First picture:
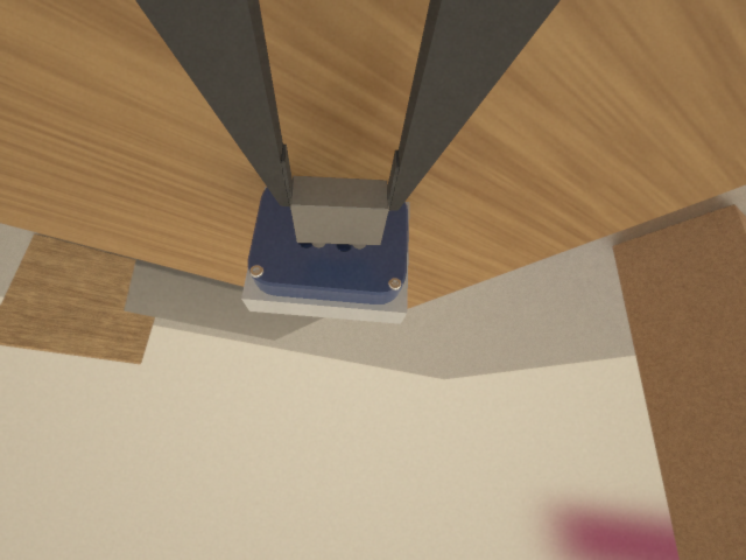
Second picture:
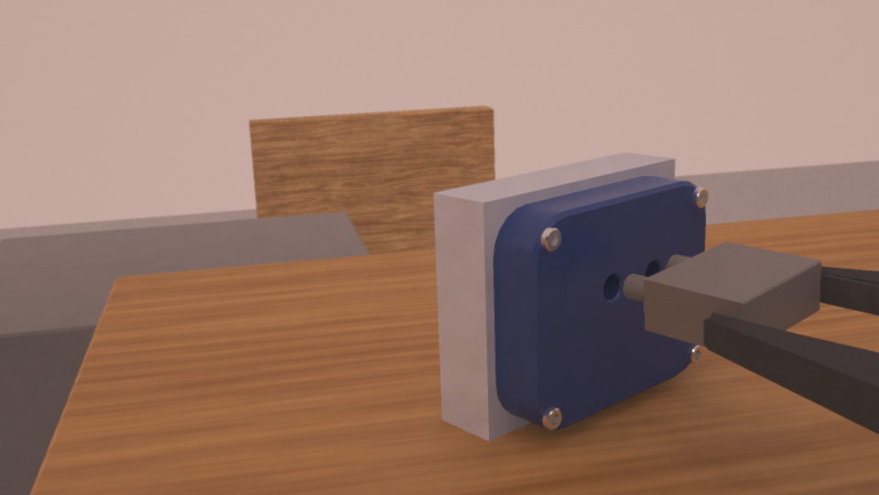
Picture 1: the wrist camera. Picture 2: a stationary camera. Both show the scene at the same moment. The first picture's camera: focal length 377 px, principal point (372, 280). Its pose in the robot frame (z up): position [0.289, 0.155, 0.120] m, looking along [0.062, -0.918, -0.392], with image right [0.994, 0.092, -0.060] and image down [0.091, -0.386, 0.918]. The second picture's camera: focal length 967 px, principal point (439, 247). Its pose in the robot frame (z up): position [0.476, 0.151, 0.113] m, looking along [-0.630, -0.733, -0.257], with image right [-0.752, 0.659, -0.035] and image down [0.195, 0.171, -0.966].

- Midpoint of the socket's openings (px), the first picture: (325, 242)
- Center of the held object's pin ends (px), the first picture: (339, 242)
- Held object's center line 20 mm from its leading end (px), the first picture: (339, 217)
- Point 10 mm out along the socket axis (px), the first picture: (324, 231)
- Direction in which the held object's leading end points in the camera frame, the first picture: [-0.10, 0.39, 0.92]
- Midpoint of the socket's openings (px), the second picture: (634, 280)
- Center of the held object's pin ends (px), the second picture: (651, 275)
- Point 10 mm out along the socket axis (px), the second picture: (665, 288)
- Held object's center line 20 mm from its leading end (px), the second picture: (720, 292)
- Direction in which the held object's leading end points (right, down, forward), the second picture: [-0.66, -0.17, 0.73]
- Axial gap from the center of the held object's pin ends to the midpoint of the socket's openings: 10.4 mm
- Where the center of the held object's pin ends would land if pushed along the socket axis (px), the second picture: (618, 268)
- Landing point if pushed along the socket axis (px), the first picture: (338, 253)
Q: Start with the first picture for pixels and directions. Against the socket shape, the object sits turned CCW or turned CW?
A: CCW
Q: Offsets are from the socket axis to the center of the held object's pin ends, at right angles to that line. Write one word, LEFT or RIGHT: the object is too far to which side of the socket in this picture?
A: RIGHT
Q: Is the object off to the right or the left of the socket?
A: It's off to the right.
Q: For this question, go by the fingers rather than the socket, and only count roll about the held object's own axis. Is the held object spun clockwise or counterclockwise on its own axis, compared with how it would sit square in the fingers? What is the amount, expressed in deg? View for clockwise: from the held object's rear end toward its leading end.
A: 0°
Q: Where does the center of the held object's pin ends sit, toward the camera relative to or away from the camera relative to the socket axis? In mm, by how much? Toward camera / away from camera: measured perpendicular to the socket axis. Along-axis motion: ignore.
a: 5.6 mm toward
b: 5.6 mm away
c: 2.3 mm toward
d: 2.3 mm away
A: a
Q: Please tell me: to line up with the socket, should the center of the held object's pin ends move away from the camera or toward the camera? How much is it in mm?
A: 5.6 mm away
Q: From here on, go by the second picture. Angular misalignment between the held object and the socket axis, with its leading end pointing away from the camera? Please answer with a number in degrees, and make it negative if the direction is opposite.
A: 0
